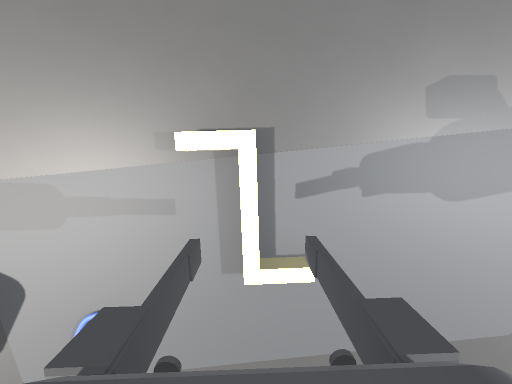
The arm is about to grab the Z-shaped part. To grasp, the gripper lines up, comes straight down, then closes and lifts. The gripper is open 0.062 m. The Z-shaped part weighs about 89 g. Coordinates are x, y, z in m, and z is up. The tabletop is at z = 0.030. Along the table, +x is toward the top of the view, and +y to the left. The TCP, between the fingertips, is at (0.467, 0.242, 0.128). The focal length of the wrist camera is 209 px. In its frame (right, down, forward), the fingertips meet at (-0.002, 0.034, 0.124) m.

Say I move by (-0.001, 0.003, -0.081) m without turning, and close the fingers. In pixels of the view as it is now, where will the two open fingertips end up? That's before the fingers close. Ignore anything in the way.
(217, 213) and (280, 211)

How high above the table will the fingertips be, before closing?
0.017 m

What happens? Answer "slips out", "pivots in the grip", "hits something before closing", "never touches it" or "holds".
holds

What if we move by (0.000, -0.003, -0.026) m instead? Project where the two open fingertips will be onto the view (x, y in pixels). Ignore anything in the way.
(214, 233) and (300, 231)

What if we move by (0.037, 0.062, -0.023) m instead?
(111, 183) and (205, 181)

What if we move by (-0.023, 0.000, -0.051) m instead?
(216, 249) and (289, 246)

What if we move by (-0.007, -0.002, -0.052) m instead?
(218, 230) and (291, 228)

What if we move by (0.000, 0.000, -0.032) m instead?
(211, 230) and (294, 228)

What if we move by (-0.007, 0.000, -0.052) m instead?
(215, 230) and (289, 228)

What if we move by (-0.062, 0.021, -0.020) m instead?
(182, 317) and (267, 314)

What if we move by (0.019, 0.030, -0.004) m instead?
(149, 218) and (254, 215)
